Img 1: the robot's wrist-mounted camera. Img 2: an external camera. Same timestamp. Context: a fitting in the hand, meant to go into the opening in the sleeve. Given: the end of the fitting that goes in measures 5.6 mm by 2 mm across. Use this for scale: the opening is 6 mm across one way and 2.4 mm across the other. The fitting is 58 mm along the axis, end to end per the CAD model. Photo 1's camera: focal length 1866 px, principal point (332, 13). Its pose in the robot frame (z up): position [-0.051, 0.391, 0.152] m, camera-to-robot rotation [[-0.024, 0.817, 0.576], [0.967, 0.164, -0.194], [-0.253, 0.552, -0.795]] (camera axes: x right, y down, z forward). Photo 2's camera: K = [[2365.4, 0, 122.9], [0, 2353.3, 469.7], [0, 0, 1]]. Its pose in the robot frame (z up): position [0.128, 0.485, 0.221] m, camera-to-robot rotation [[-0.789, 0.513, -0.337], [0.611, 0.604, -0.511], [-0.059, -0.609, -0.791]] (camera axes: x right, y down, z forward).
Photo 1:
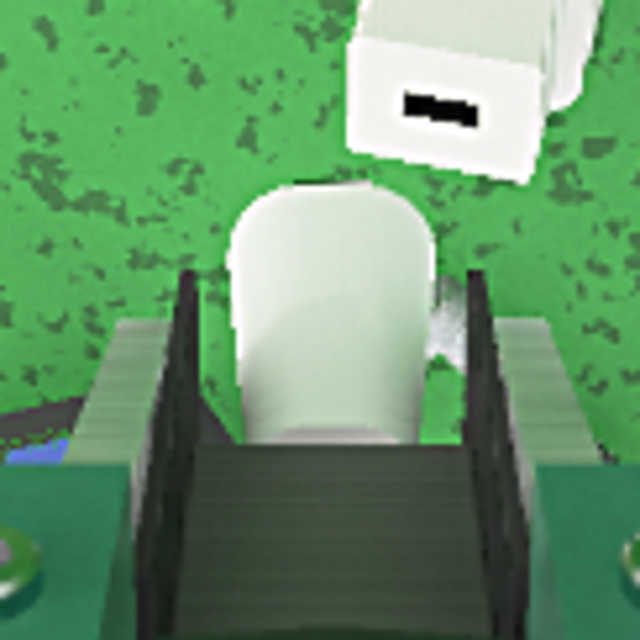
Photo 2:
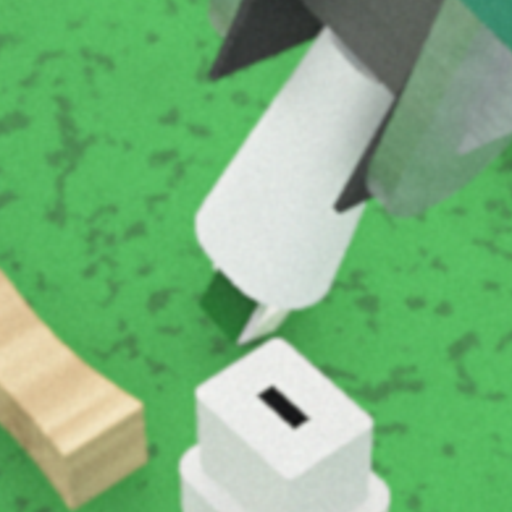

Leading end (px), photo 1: (332, 190)
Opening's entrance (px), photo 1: (441, 110)
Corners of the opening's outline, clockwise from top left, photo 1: (403, 90), (481, 104), (479, 129), (402, 115)
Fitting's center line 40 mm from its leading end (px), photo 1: (332, 511)
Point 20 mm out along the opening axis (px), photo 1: (379, 288)
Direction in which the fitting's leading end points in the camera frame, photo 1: [0.00, -0.33, 0.94]
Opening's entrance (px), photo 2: (283, 407)
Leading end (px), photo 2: (223, 322)
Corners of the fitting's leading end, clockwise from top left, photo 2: (197, 305), (212, 297), (250, 339), (235, 347)
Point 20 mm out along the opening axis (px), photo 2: (282, 268)
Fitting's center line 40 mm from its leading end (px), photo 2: (387, 26)
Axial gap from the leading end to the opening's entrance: 9 mm
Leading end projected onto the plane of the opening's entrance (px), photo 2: (226, 381)
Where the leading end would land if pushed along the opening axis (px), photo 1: (361, 118)
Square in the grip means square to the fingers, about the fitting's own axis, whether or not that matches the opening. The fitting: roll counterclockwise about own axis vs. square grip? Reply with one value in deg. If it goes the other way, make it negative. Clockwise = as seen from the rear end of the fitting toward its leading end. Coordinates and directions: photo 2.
0
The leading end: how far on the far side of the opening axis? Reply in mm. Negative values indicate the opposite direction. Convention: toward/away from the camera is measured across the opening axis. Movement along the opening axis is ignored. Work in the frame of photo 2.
3
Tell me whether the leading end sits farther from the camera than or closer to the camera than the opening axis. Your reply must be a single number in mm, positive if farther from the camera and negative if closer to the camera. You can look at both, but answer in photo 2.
3
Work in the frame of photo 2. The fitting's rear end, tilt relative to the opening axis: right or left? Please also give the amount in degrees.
Right, 21°
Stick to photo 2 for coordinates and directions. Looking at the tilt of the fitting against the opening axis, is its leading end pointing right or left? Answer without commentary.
Left
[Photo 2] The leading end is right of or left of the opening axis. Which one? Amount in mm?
Left, 6 mm
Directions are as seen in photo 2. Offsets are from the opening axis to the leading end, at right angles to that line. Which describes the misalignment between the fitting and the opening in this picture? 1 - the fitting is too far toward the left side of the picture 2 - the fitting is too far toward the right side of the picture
1
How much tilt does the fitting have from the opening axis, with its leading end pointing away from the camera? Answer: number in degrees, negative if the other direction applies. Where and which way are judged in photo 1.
19
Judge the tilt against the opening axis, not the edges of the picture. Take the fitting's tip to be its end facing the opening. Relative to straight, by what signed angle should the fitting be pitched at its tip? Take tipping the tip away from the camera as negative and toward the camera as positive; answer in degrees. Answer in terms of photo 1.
+19°
